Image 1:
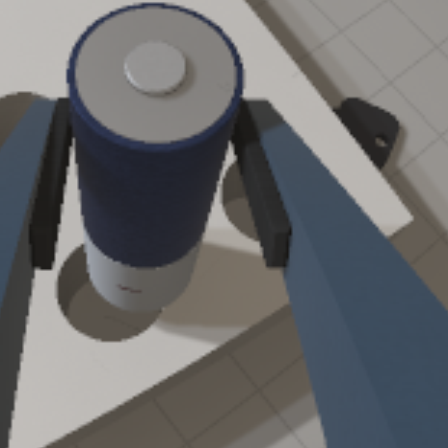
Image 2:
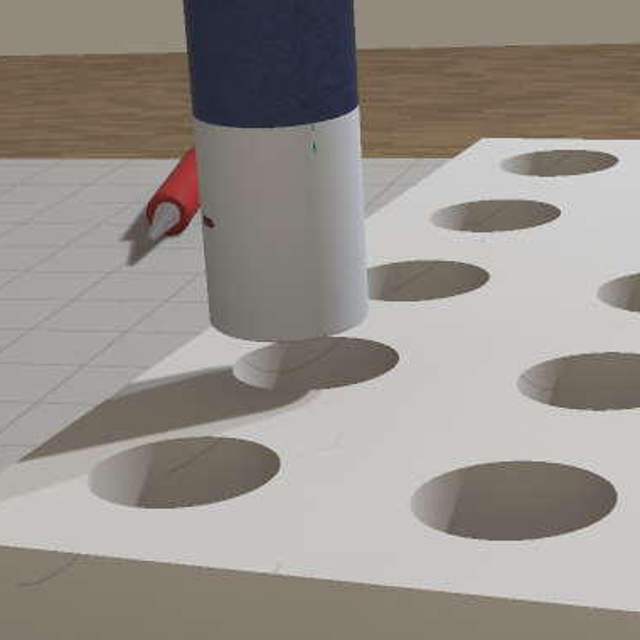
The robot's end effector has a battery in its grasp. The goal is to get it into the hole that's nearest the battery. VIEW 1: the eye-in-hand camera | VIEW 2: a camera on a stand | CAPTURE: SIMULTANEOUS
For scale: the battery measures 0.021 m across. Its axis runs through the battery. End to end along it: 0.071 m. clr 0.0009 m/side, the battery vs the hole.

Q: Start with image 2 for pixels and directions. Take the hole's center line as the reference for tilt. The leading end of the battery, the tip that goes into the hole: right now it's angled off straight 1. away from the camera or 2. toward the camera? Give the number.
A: 1
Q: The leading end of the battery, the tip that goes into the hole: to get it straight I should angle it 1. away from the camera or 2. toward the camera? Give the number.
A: 2
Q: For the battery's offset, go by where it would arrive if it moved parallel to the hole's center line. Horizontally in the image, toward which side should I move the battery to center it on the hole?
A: The right.
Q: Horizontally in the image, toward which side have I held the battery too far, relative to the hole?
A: The left.
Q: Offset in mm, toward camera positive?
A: 6.0 mm
